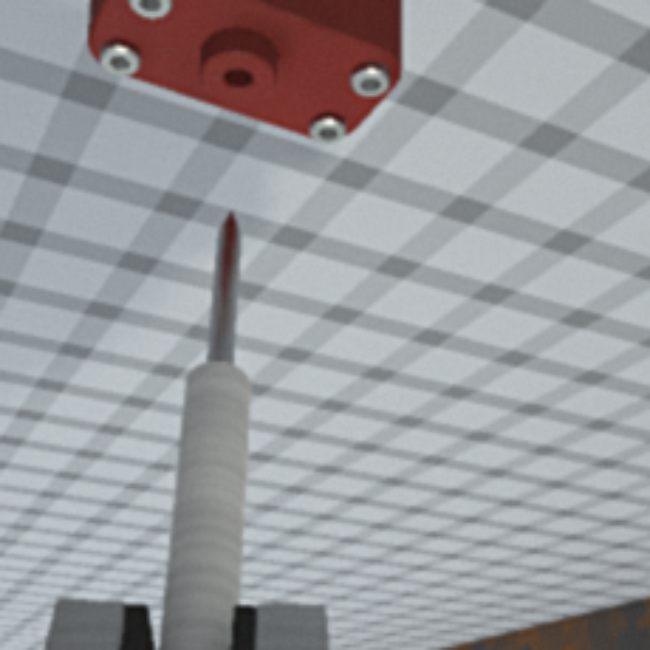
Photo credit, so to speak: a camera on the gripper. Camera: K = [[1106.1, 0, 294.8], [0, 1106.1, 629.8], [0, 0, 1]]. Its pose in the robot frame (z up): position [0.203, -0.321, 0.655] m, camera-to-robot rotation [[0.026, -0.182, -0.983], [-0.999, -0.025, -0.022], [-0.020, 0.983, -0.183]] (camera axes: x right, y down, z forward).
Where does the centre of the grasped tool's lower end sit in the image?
[231, 212]
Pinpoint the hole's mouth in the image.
[238, 80]
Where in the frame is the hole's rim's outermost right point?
[252, 81]
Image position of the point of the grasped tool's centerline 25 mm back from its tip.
[223, 320]
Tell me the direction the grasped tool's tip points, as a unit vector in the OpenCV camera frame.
[0.02, -0.84, 0.54]
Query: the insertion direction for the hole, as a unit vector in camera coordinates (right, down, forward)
[0.02, -0.98, 0.18]
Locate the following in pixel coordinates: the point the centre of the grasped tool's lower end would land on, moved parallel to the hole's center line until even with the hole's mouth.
[235, 98]
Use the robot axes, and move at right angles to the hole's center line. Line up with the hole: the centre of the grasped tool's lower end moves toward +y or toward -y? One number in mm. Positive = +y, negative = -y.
-0.6
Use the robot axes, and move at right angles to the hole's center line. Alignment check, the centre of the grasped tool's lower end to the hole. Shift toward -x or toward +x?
+x
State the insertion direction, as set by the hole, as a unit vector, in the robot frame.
[0.00, 0.00, -1.00]
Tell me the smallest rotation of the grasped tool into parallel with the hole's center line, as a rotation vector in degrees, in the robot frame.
[0, -22, 0]
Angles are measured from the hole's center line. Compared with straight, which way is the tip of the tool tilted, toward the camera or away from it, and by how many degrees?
Away from the camera, 22.0°
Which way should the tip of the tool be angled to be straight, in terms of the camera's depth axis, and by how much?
Toward the camera, 22.0°
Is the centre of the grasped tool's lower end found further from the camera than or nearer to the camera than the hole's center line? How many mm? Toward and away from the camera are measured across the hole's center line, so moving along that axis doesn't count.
4.4 mm further
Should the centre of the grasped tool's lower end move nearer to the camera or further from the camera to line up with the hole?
Nearer
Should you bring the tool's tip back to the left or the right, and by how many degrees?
The left, 1.5°
